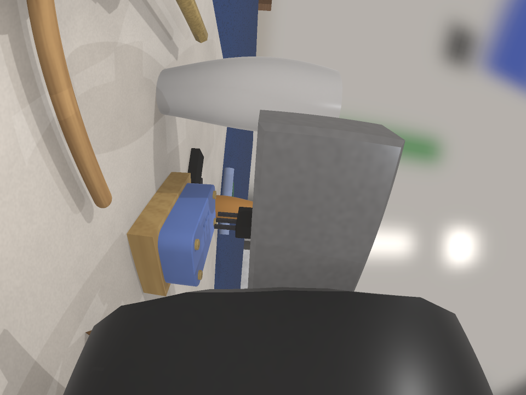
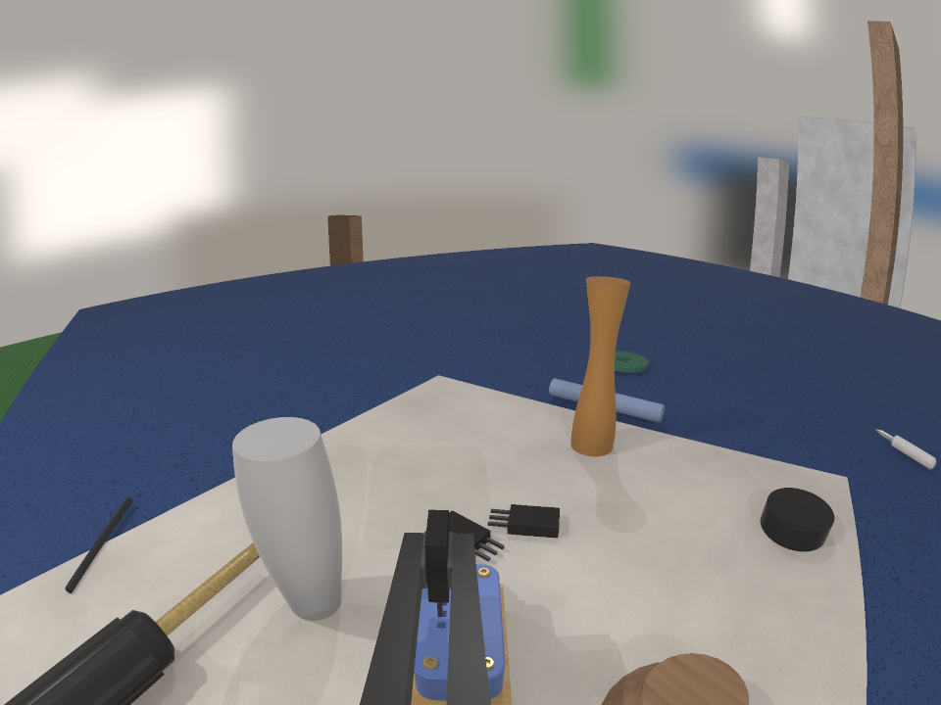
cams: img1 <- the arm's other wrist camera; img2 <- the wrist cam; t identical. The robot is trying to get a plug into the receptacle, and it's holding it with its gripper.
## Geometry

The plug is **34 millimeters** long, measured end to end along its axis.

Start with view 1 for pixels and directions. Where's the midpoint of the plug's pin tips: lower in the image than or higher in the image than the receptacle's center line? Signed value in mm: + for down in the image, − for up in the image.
-0.4
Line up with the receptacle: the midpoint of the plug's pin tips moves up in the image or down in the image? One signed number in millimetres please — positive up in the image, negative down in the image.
-0.4
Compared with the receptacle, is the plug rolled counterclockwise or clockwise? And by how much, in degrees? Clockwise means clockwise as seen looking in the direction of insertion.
0 degrees
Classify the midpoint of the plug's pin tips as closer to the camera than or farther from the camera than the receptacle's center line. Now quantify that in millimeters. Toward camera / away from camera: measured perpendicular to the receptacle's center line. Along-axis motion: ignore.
0.2 mm farther
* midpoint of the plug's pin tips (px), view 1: x=216, y=219
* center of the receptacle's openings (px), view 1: x=206, y=220
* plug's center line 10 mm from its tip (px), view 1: x=238, y=221
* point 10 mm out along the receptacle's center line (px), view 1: x=227, y=221
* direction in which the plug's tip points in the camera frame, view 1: [-1.00, -0.07, -0.02]
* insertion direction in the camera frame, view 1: [-1.00, -0.07, -0.02]
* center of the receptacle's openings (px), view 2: x=442, y=613
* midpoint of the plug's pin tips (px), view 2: x=441, y=603
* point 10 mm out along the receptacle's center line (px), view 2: x=441, y=593
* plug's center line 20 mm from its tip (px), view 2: x=438, y=561
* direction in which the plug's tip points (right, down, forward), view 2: [0.00, 0.94, 0.34]
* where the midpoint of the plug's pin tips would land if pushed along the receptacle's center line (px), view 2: x=441, y=612
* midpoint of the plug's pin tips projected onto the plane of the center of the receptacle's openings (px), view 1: x=206, y=219
